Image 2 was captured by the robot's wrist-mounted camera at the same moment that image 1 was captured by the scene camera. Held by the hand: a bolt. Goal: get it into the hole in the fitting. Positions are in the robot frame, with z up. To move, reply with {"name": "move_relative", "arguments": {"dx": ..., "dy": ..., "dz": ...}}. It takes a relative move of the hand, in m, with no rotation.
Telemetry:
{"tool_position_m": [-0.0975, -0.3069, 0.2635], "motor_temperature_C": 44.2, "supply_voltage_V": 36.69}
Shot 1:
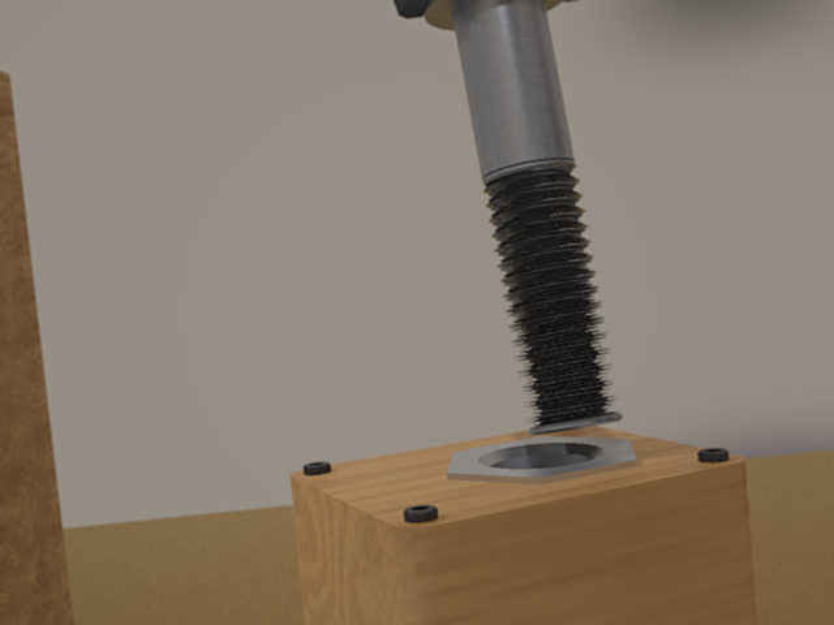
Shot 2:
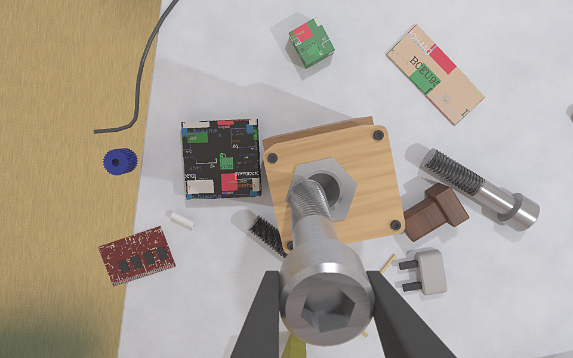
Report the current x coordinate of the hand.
-0.0975
